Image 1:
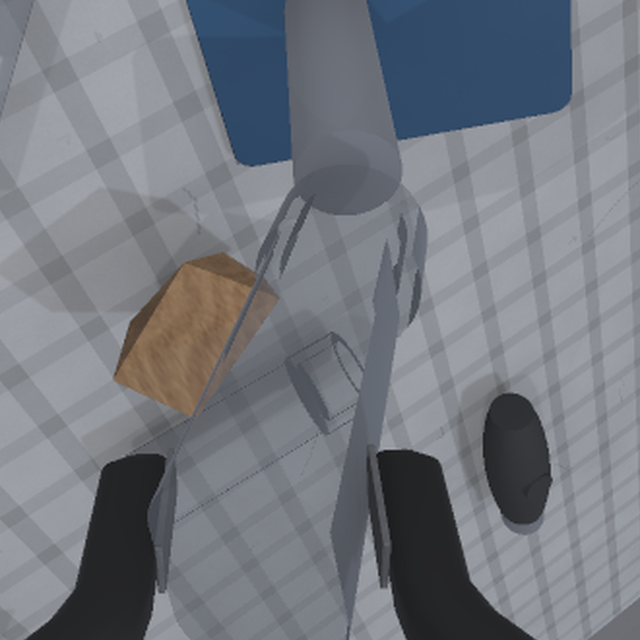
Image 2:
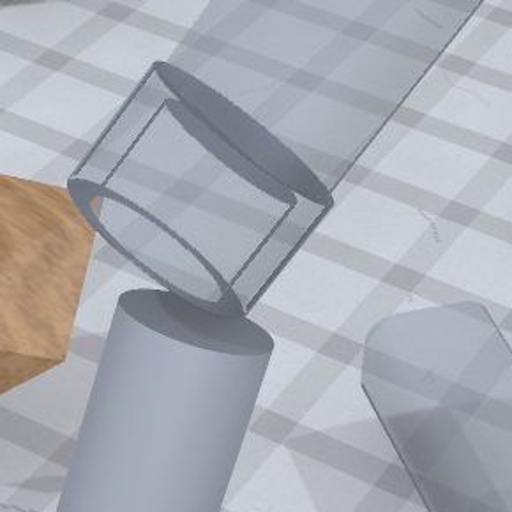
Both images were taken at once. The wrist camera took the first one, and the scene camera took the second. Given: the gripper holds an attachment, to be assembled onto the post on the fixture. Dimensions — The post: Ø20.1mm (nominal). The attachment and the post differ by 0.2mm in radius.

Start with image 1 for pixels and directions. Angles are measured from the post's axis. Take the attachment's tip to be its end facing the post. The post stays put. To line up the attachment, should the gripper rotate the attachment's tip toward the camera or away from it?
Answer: Rotate the tip 17° toward the camera.
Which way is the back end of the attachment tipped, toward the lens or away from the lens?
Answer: Toward the lens
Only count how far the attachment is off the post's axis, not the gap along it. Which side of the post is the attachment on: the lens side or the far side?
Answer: the far side
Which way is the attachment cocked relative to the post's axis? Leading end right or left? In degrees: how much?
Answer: right, 11°
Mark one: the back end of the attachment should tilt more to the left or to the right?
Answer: right
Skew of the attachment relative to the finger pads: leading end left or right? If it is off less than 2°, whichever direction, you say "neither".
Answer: right
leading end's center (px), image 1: (351, 233)
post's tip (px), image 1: (347, 174)
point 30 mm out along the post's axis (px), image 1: (364, 296)
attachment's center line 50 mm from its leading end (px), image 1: (299, 408)
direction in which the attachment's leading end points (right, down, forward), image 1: [0.22, -0.36, 0.91]
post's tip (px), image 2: (197, 321)
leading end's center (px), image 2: (157, 248)
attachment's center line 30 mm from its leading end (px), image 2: (305, 55)
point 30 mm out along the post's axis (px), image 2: (270, 87)
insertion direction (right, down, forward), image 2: [-0.30, 0.88, 0.35]
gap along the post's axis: 5.8 mm
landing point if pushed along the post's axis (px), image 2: (144, 291)
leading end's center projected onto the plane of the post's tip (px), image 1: (348, 212)
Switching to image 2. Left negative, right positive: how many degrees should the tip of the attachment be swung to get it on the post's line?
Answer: 20°
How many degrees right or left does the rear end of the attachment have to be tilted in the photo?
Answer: 20° left.
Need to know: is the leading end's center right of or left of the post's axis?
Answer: left
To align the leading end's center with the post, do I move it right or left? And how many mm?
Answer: right, 7.4 mm
